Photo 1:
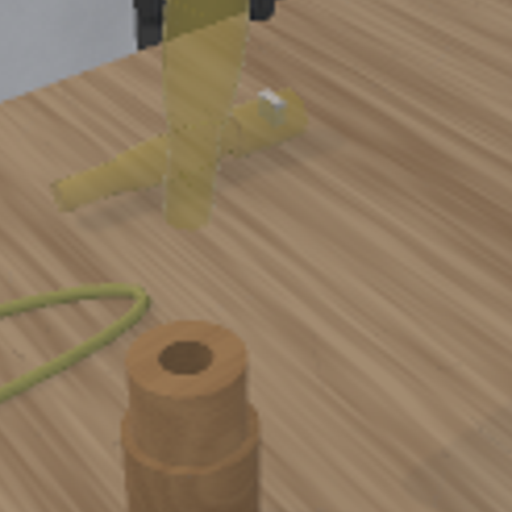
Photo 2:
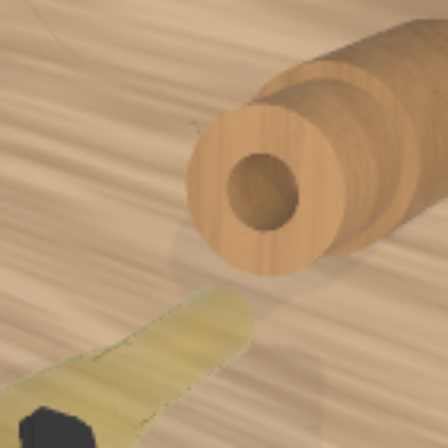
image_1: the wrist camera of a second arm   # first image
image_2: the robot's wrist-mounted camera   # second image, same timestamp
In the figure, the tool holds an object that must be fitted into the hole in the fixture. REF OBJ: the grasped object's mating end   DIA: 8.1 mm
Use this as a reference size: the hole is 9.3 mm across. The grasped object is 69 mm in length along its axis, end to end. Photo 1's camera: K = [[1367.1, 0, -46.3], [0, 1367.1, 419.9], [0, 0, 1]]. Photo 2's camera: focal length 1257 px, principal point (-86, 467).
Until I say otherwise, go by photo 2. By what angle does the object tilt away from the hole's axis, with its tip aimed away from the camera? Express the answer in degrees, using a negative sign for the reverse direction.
-7
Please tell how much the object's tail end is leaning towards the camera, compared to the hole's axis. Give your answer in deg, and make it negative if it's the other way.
-7
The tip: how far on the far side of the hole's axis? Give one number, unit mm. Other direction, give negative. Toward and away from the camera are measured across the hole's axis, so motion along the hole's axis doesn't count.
-1.5
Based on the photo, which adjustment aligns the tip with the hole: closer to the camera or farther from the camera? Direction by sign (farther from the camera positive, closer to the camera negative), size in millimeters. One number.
1.5
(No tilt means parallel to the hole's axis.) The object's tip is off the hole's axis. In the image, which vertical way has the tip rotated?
Up
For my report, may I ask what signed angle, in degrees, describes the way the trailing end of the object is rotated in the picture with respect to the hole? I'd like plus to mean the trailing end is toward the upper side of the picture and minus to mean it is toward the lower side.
-2°
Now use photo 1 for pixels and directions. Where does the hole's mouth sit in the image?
(186, 357)
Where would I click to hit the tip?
(187, 216)
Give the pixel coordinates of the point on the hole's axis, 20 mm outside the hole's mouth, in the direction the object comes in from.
(181, 260)
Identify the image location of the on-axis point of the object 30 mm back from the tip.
(203, 47)
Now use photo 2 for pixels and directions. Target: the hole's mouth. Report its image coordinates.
(262, 192)
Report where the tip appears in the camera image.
(223, 320)
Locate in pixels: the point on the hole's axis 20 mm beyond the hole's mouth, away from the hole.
(173, 238)
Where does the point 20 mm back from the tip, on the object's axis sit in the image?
(106, 399)
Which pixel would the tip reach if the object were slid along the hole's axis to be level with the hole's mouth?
(314, 263)
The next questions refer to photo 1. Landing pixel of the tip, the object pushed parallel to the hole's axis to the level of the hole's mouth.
(191, 320)
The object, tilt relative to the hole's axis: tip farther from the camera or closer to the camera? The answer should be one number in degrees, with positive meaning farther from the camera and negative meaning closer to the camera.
0
